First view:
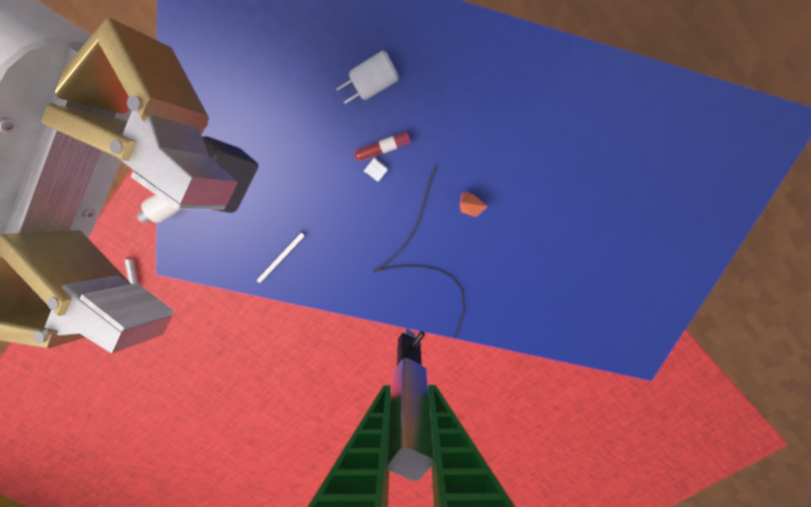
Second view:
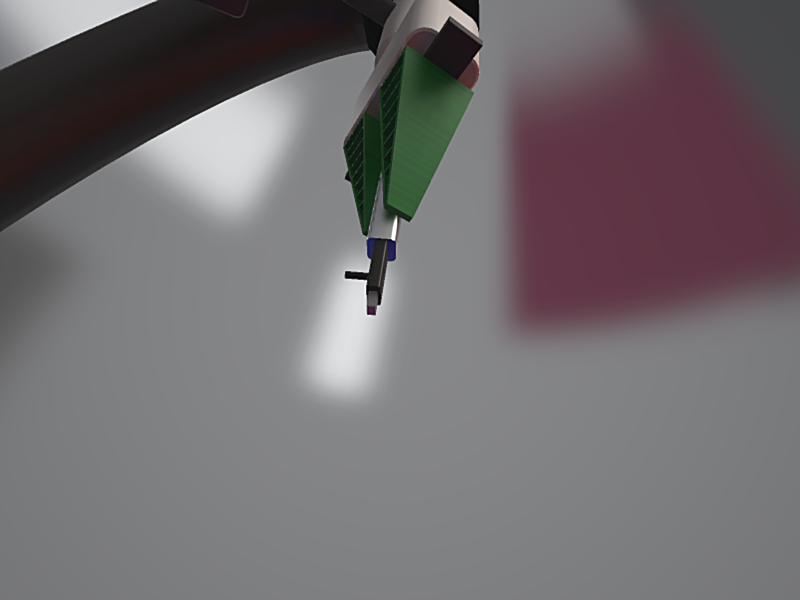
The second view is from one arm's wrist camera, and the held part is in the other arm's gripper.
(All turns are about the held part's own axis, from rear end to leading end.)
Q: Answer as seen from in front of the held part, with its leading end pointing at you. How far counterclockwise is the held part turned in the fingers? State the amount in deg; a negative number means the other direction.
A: 31
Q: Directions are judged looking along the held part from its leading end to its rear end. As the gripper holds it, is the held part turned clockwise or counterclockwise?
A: counterclockwise
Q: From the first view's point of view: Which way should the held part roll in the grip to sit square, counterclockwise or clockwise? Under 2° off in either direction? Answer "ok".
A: counterclockwise
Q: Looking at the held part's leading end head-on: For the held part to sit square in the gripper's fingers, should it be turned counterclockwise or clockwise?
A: clockwise
